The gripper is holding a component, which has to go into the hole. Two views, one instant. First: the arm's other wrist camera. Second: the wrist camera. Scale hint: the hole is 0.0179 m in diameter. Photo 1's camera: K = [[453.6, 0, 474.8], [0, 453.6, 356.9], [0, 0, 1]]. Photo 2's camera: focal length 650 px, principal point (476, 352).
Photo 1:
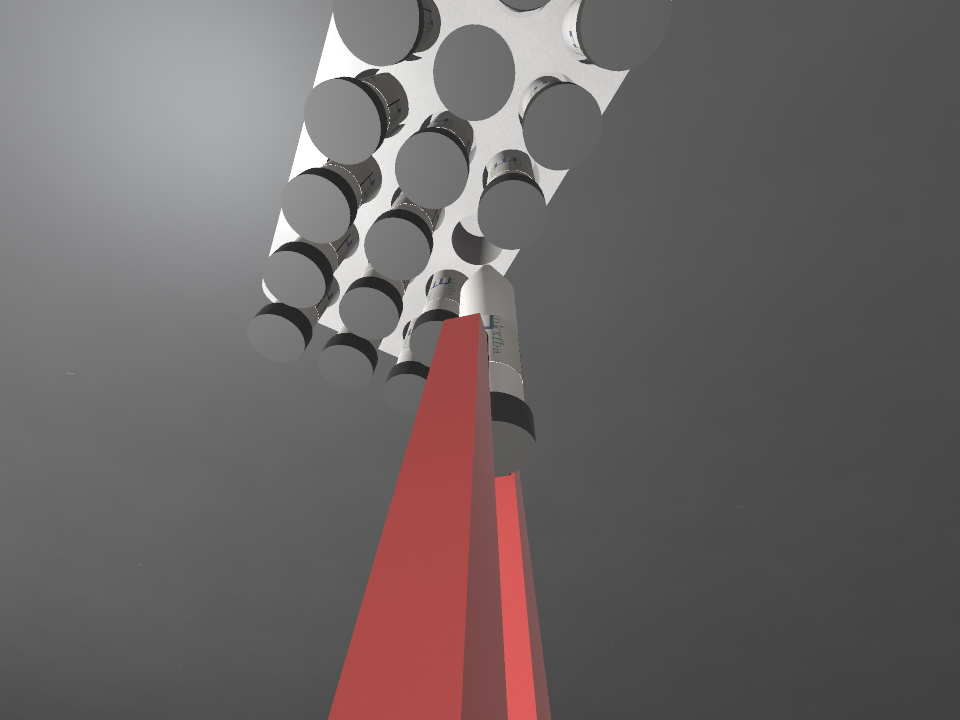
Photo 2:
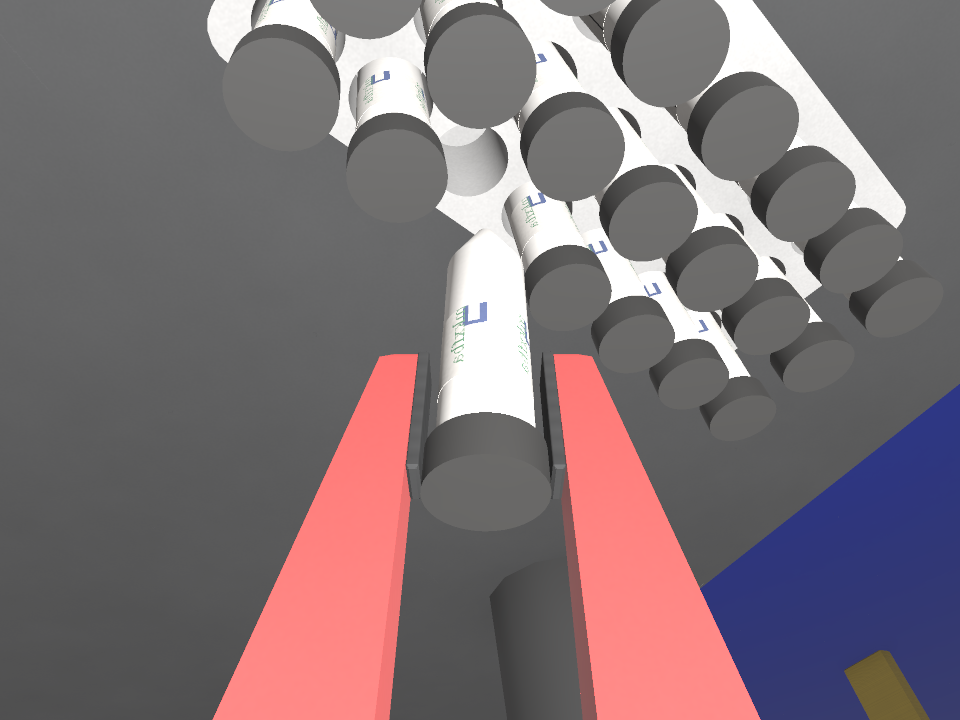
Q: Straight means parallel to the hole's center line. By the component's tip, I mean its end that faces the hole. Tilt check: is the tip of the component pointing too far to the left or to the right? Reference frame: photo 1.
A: left

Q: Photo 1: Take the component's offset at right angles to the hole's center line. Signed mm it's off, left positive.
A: -4 mm

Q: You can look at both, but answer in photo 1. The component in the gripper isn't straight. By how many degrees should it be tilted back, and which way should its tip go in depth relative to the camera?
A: 7°, tip away from the camera

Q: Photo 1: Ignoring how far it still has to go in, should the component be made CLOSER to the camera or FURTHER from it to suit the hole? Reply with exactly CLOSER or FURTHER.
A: FURTHER
